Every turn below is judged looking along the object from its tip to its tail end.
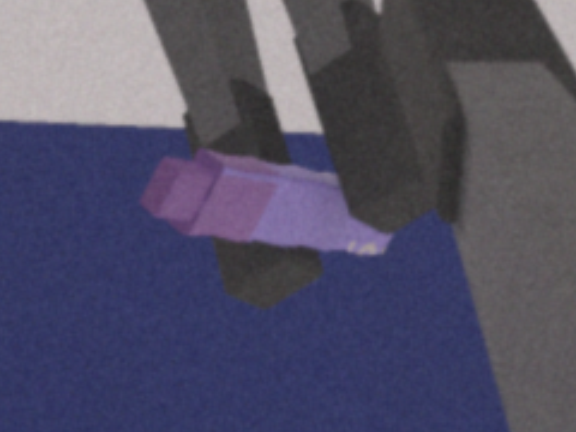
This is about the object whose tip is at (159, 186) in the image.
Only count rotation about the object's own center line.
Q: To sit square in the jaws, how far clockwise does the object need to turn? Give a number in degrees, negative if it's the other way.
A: 30

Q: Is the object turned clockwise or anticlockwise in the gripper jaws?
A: anticlockwise
